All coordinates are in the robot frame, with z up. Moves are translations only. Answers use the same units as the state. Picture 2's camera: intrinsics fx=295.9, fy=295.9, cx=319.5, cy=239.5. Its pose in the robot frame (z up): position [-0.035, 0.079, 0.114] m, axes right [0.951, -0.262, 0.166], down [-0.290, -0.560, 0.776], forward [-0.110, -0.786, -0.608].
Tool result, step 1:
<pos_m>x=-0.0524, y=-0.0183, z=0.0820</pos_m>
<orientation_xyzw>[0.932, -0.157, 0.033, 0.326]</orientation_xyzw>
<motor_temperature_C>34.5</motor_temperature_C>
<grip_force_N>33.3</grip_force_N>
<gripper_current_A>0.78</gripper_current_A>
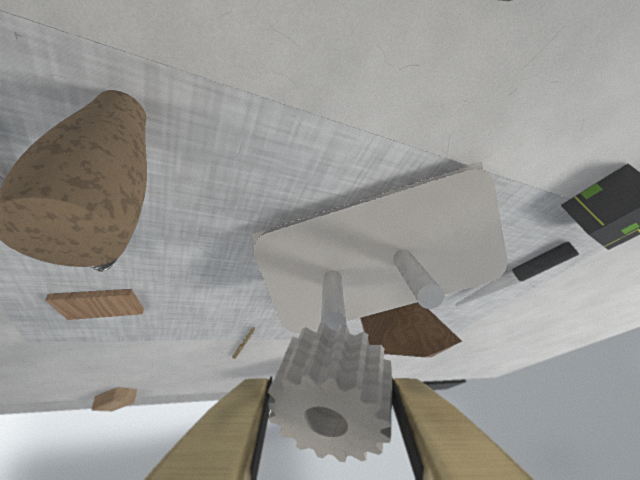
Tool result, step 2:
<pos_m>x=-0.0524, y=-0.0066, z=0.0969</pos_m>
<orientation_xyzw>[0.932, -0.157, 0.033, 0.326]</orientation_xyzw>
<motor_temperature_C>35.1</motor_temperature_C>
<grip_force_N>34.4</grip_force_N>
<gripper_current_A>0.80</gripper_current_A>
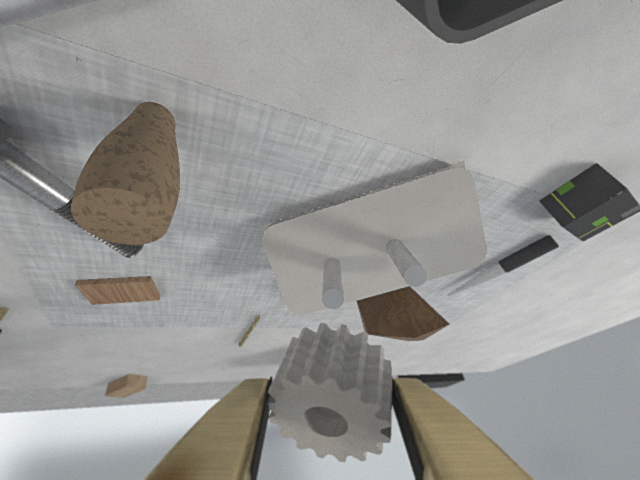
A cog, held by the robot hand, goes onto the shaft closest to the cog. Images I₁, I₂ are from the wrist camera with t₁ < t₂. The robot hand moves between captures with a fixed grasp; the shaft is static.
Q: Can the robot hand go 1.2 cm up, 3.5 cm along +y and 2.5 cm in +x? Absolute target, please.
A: x=-0.0274, y=0.0284, z=0.1089
